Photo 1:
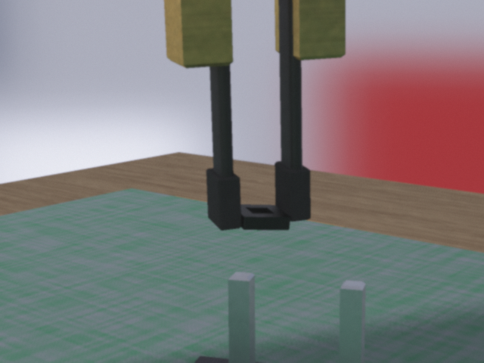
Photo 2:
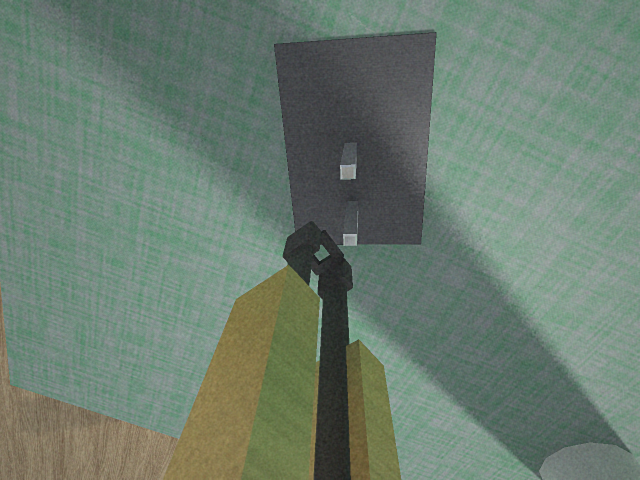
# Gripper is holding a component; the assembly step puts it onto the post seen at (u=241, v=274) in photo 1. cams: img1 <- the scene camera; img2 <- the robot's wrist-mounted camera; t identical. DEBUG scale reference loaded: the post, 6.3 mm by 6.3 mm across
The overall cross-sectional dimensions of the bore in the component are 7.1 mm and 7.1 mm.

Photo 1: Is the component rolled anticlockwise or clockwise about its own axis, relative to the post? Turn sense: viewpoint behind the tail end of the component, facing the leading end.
anticlockwise
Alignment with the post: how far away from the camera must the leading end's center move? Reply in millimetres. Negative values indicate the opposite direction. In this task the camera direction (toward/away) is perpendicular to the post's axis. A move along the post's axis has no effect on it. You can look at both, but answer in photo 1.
-10.9
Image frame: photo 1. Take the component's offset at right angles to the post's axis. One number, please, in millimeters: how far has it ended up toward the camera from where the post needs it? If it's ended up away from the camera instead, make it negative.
-10.9 mm
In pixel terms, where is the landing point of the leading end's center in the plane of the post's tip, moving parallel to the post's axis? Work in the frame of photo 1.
(258, 263)
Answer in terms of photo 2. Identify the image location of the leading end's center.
(321, 250)
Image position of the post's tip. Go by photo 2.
(350, 240)
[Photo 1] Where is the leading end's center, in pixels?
(258, 223)
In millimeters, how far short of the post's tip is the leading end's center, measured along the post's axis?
12.5 mm
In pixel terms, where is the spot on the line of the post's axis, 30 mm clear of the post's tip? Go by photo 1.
(240, 173)
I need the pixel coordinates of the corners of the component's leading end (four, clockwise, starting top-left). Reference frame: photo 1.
(228, 216), (273, 217), (290, 230), (243, 230)
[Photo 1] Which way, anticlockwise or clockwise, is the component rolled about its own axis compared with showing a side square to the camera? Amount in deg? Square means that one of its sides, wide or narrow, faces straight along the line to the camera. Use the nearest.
20 degrees anticlockwise
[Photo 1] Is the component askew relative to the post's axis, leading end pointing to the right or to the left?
left
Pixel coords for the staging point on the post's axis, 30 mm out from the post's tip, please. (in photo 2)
(347, 278)
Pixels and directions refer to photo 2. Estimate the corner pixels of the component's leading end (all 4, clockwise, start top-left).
(297, 246), (324, 228), (344, 255), (317, 271)
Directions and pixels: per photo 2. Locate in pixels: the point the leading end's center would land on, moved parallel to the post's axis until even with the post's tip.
(324, 237)
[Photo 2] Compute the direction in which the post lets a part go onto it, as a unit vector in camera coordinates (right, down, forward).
[0.10, -0.46, 0.88]
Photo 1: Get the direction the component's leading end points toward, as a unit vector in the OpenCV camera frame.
[-0.10, 0.97, 0.21]
